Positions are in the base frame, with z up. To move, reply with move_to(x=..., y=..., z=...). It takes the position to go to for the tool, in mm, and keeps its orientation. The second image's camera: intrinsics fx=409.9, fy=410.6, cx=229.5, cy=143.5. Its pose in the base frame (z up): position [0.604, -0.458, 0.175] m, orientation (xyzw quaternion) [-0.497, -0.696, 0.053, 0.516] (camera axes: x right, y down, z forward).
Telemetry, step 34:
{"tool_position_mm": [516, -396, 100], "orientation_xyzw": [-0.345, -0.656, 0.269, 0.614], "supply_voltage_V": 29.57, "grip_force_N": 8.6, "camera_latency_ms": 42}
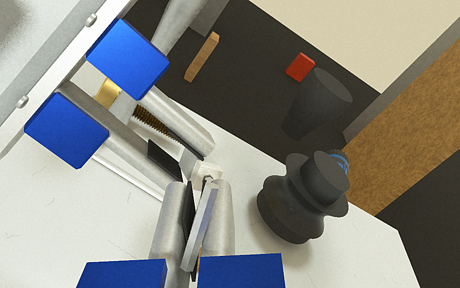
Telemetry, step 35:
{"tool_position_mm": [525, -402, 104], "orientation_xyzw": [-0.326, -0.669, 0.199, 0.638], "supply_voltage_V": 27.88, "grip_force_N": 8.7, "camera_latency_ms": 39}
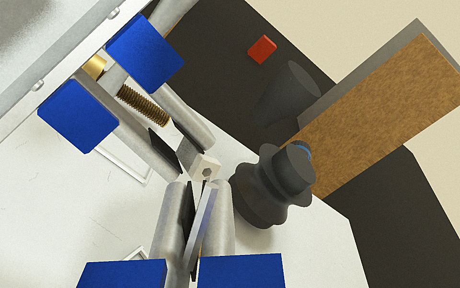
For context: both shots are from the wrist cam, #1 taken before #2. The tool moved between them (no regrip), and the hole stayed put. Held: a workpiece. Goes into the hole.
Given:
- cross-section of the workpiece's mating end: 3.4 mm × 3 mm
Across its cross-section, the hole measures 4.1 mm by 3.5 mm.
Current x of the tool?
525 mm
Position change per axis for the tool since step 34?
[9, -6, 4]
